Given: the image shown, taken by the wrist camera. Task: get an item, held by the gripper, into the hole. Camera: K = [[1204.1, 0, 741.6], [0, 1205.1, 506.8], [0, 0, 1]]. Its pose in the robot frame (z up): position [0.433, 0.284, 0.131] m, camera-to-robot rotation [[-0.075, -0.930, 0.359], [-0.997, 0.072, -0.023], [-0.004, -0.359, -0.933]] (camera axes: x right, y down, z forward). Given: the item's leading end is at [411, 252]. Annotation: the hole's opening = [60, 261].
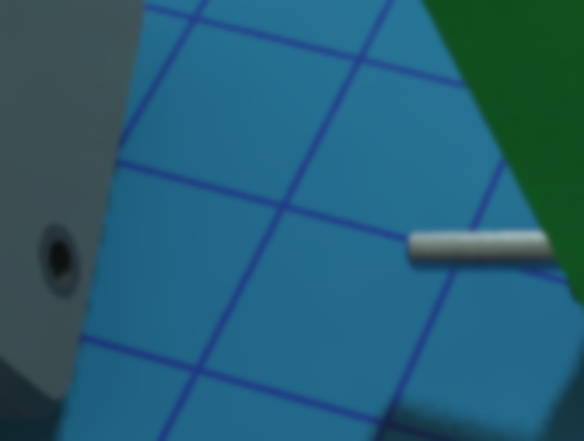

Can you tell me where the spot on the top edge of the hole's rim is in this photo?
[57, 239]
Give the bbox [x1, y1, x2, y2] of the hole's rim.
[48, 239, 71, 282]
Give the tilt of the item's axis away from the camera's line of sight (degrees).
66.6
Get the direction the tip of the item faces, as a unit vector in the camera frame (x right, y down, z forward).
[-0.99, -0.02, 0.14]
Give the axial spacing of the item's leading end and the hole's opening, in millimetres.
34.2
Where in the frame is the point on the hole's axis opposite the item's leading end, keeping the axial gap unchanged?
[399, 254]
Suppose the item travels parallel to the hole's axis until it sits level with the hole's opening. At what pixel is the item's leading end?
[83, 258]
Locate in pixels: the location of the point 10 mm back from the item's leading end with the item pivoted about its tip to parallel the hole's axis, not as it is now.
[506, 250]
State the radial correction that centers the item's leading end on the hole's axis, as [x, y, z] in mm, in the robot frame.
[-2.6, 0.1, 3.6]
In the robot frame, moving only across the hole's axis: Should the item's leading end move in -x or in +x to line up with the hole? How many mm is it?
2.6 mm -x
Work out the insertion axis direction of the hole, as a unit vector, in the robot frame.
[0.06, 1.00, 0.00]
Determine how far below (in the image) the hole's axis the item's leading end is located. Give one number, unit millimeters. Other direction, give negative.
-0.2
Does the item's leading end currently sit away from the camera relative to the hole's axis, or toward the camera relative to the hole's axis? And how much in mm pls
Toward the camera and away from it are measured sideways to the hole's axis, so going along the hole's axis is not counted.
4.4 mm away
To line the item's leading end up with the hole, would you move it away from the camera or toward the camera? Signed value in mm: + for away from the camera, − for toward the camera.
-4.4
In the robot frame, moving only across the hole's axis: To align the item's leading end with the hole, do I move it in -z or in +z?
+z
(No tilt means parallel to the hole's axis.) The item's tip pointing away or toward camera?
away
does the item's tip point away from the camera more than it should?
yes
